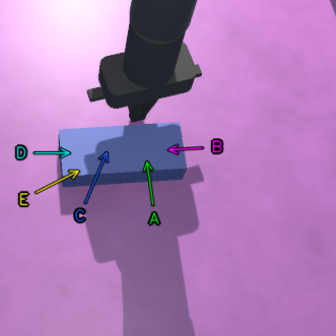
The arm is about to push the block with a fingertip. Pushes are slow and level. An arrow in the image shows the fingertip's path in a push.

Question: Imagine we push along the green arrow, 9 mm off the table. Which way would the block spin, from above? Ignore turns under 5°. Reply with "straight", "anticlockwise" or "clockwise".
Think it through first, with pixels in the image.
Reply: The push goes from (153, 204) to (147, 162).
In the image, it goes mostly up.
The center of mass is at (121, 154).
The push's line passes right of the center of mass.
Pushing up, right of the center of mass, turns it counterclockwise.
Answer: anticlockwise
